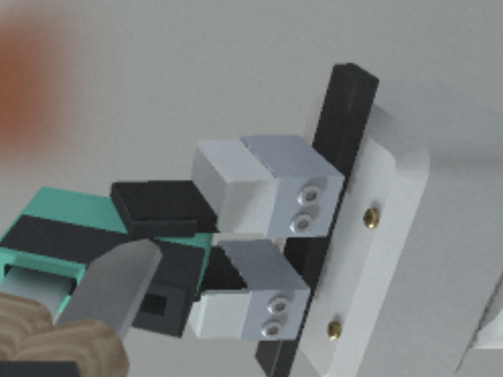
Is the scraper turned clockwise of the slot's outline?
No.
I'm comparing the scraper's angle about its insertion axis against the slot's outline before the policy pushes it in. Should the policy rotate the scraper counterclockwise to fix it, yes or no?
No.
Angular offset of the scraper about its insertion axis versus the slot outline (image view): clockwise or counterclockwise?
counterclockwise
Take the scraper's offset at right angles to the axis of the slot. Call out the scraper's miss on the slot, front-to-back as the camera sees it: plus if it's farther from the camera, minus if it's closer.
-15.8 mm
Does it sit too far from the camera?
No.
